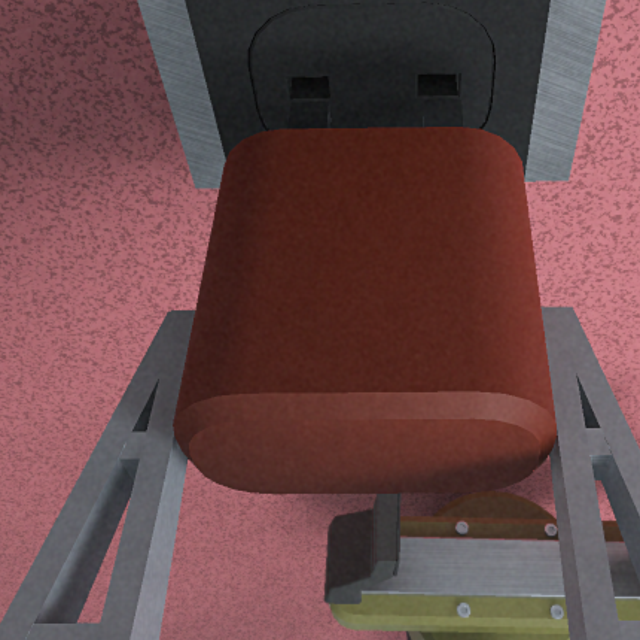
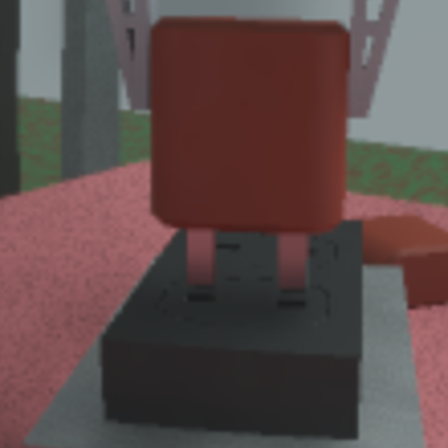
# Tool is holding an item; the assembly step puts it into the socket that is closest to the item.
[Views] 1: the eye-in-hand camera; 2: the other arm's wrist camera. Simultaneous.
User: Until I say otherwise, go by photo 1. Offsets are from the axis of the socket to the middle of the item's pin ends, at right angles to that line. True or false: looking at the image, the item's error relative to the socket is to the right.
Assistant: True

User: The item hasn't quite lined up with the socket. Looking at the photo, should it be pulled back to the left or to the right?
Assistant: It should be pulled back to the left.

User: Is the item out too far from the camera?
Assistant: Yes

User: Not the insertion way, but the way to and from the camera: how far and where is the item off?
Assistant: 1.1 mm too far from the camera

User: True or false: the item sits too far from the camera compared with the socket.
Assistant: True
